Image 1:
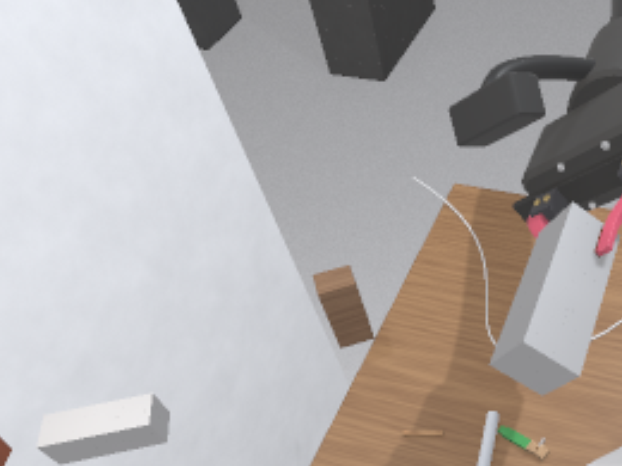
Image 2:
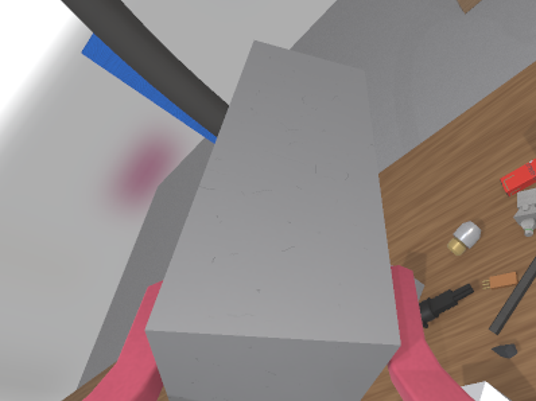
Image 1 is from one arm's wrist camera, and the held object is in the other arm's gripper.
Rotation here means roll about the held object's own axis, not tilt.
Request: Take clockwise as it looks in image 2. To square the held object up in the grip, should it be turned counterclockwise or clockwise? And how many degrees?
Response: Counterclockwise, 17°
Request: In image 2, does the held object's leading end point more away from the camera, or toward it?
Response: Away
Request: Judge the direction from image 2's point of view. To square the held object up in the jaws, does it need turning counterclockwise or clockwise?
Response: Counterclockwise
